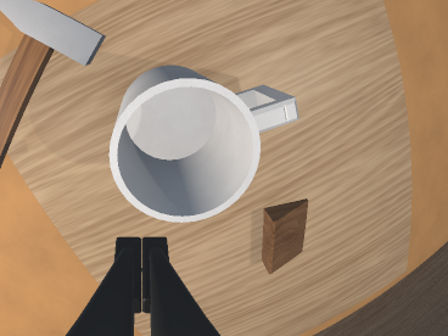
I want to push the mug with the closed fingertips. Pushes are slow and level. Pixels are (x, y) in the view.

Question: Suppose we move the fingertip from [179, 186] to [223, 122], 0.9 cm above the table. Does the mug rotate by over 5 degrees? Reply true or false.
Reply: true
